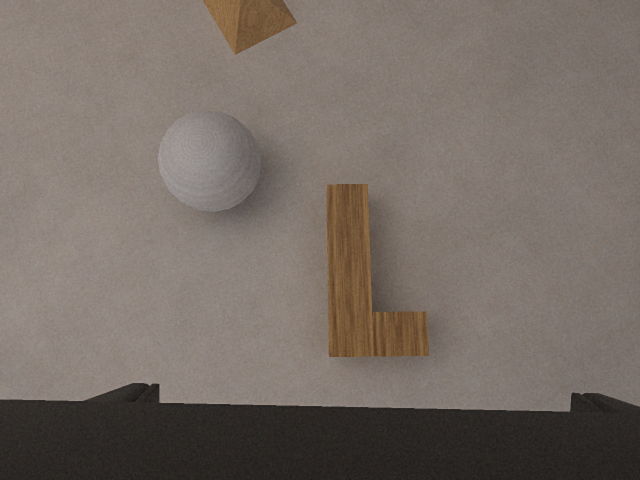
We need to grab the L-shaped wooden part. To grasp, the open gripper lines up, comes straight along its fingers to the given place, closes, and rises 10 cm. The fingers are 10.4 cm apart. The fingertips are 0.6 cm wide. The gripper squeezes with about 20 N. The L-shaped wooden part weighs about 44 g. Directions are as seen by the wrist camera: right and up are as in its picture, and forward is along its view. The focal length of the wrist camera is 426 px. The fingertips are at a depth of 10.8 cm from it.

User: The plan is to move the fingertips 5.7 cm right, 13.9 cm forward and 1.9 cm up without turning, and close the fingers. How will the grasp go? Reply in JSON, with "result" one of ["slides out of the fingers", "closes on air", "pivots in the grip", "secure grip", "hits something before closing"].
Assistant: {"result": "hits something before closing"}

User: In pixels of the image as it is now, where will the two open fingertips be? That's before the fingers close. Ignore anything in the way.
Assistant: [348, 274] and [527, 278]

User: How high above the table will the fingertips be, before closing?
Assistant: 1.5 cm

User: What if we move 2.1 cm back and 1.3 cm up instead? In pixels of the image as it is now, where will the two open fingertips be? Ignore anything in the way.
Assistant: [122, 365] and [629, 376]

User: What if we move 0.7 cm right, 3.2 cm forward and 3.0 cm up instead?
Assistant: [218, 267] and [534, 273]
